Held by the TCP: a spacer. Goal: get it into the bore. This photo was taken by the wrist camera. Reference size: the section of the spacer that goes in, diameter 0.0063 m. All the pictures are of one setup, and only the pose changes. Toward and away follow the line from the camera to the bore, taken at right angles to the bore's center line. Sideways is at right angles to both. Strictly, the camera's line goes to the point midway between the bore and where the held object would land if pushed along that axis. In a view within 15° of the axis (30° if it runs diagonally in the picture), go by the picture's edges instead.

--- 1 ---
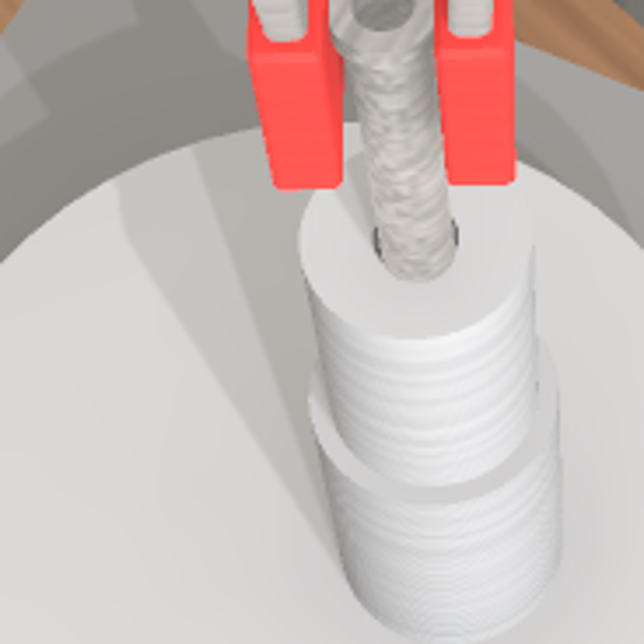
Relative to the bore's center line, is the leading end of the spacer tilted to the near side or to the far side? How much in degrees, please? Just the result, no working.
Near side, 0.5°
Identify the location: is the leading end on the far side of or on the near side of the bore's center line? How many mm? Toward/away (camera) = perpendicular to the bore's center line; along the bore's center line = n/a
Near side, 1.7 mm
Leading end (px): (418, 251)
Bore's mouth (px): (415, 237)
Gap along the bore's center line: 0.5 mm

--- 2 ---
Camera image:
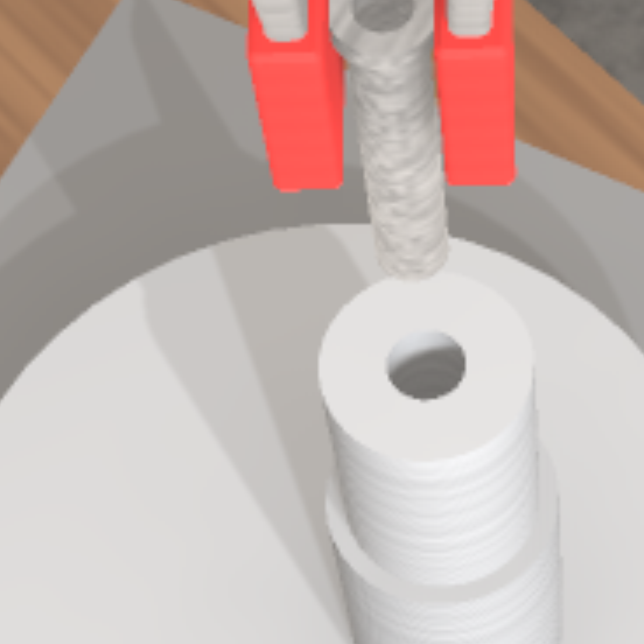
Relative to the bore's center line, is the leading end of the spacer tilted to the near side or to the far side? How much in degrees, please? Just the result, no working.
0.0°
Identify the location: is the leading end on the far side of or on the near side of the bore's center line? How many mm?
0.0 mm
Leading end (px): (412, 249)
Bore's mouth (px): (426, 364)
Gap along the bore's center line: 20.1 mm

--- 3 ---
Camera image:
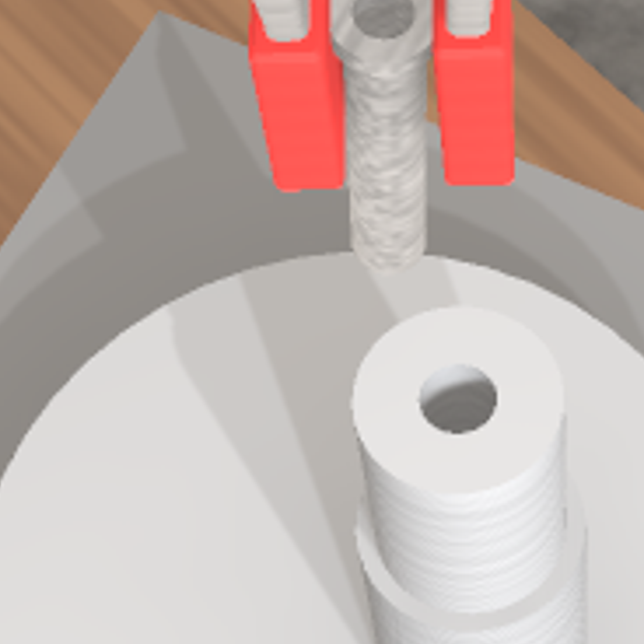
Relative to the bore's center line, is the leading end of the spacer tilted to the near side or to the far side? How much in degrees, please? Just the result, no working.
Far side, 2.6°
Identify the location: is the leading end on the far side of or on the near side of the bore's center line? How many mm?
Far side, 2.0 mm
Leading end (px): (388, 242)
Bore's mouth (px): (458, 398)
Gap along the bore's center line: 25.6 mm

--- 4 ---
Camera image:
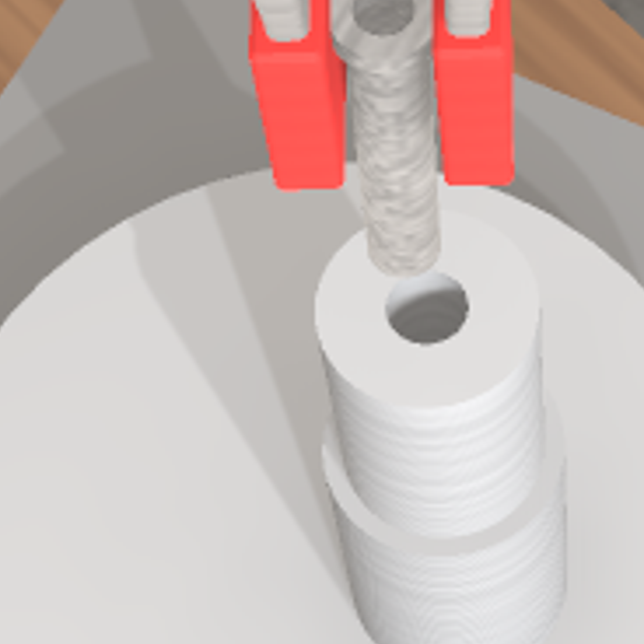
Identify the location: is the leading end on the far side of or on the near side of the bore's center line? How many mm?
Far side, 0.7 mm
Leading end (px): (404, 245)
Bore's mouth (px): (427, 307)
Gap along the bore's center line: 9.8 mm

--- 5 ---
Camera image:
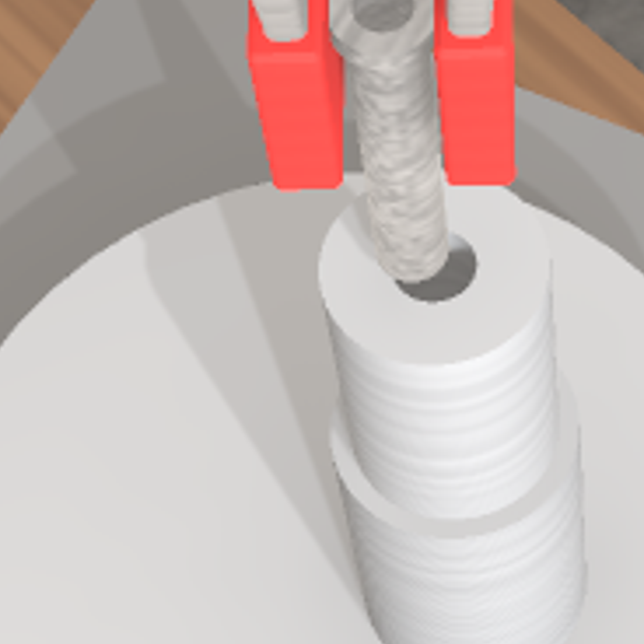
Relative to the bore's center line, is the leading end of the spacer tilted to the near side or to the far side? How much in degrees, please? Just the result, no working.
Far side, 2.4°
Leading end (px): (412, 249)
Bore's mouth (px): (434, 265)
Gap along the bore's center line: 2.5 mm

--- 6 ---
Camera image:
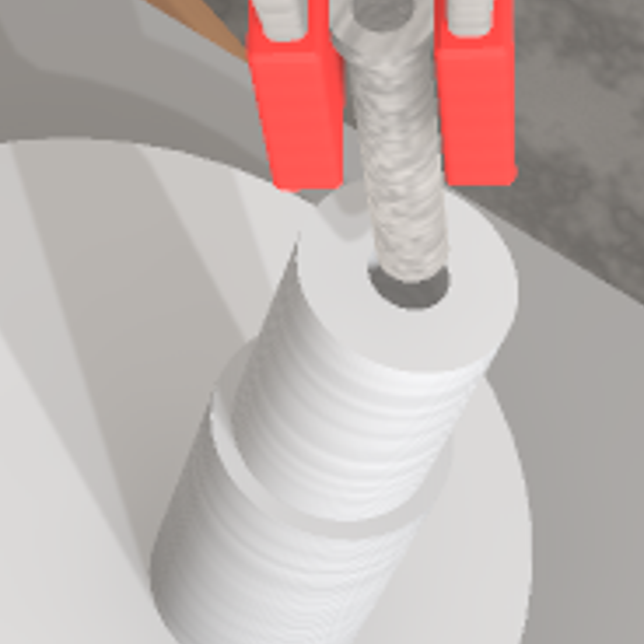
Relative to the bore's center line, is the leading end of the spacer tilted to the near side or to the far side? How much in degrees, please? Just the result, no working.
Far side, 9.4°
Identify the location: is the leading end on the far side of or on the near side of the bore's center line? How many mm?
Near side, 1.1 mm
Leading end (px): (412, 249)
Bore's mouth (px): (408, 273)
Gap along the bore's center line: 4.8 mm

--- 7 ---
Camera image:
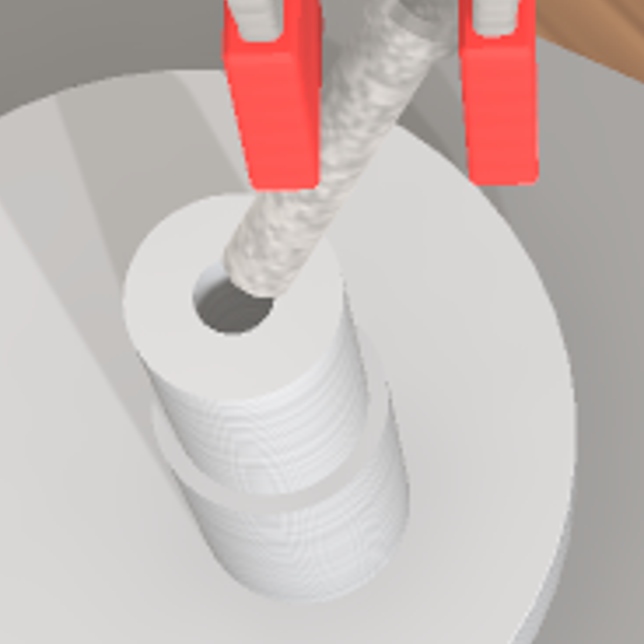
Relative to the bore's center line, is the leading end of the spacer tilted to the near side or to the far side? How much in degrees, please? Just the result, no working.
Near side, 7.9°
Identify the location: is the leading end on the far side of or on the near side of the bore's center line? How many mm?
Near side, 5.2 mm
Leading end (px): (257, 267)
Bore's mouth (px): (233, 296)
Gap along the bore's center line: 16.2 mm

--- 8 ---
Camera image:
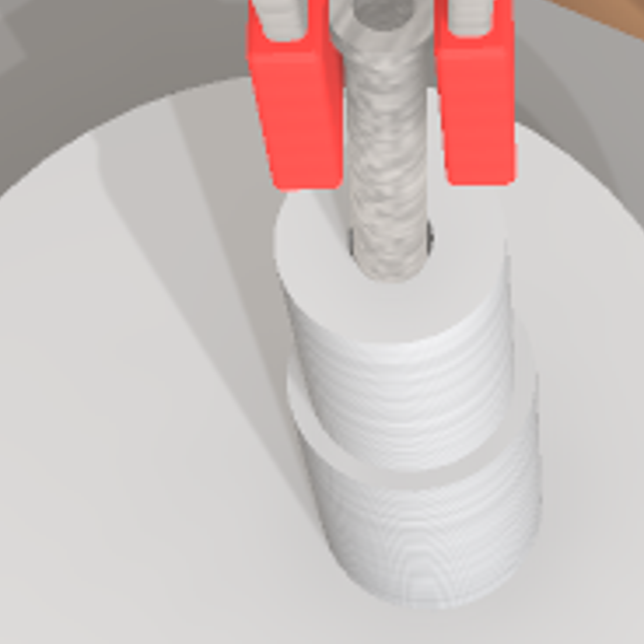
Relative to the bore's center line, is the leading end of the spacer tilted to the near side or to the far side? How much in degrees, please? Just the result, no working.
Near side, 4.1°
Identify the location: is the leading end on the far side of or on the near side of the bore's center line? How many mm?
Near side, 1.8 mm
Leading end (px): (390, 252)
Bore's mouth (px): (390, 238)
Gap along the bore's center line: 1.0 mm
